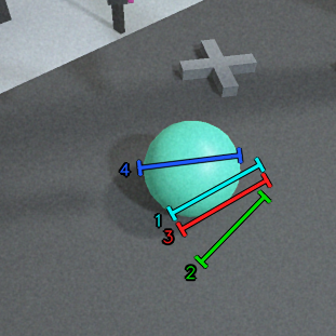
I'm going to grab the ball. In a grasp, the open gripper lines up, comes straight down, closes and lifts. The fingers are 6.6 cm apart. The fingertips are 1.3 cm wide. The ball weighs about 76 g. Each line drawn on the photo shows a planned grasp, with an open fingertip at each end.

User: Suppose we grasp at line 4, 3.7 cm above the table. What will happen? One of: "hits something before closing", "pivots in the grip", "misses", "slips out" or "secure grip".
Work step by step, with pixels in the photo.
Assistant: Open fingertips: (139, 167) and (239, 155)
Way in: clear.
The fingers overlap it by 2.5 cm from their tips.
Width at the pads: 6.0 cm
Once gripped, the pads press on it about 10° from head-on.
Weight: about 76 g
Center of mass: (191, 168), 0.1 cm horizontally from the middle of where it's gripped
The pads can hold that.
Answer: secure grip
